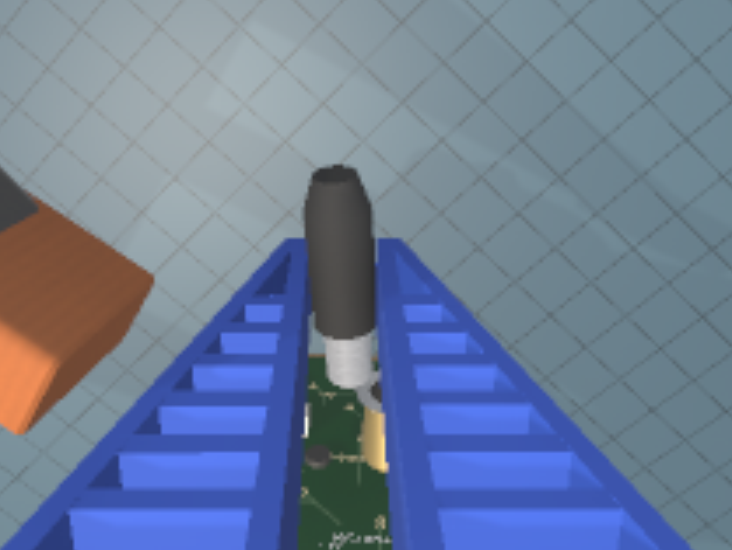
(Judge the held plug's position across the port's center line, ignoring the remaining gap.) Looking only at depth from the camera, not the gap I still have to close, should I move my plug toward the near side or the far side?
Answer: Toward the near side.
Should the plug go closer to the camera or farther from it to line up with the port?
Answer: Closer
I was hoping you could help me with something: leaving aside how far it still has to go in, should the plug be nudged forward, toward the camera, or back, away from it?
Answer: forward
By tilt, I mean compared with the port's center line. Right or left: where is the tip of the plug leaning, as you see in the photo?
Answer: right
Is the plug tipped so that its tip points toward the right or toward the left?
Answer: Its tip points toward the right.
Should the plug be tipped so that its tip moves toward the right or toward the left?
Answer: Its tip should move toward the left.
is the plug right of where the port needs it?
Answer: no
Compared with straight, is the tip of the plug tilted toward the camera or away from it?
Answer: The tip is tilted 3° away from the camera.
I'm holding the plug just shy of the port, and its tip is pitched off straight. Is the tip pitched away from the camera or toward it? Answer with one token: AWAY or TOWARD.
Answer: AWAY
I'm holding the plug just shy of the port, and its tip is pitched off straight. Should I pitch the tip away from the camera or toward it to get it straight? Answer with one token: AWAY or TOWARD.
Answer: TOWARD
